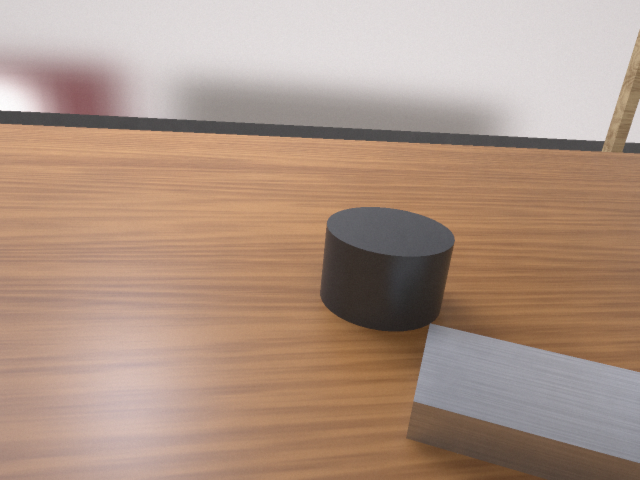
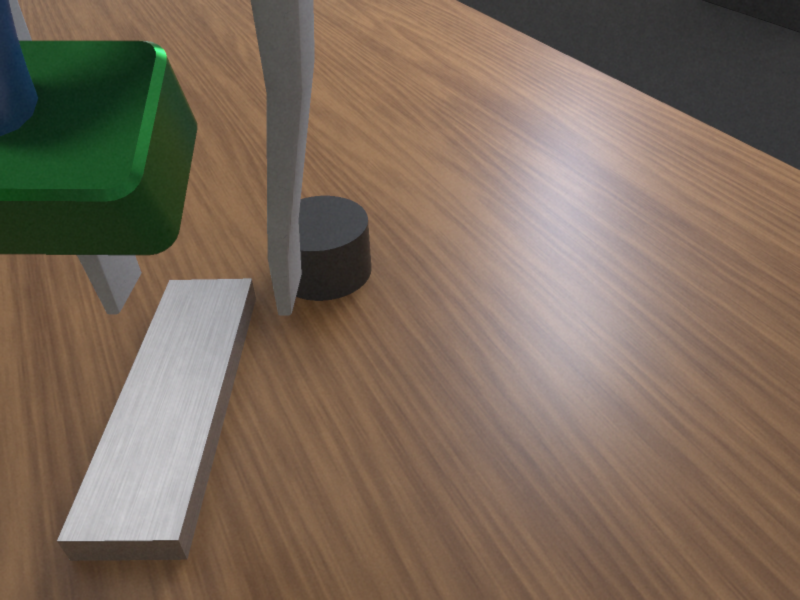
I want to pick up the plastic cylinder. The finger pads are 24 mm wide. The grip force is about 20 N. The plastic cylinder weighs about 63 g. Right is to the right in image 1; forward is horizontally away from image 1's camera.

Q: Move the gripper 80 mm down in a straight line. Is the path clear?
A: No
